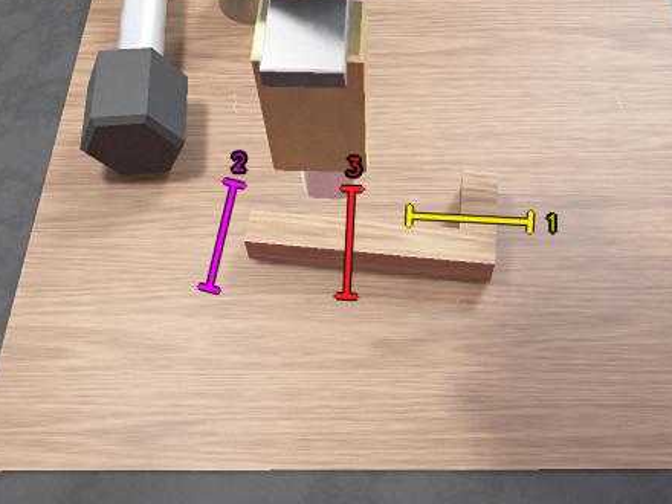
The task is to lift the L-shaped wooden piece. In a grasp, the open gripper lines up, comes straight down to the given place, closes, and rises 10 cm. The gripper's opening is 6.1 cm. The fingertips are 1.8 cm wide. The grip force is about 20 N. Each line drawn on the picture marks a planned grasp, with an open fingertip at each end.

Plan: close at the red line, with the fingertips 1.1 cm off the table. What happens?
It's held firmly, and lifts cleanly.
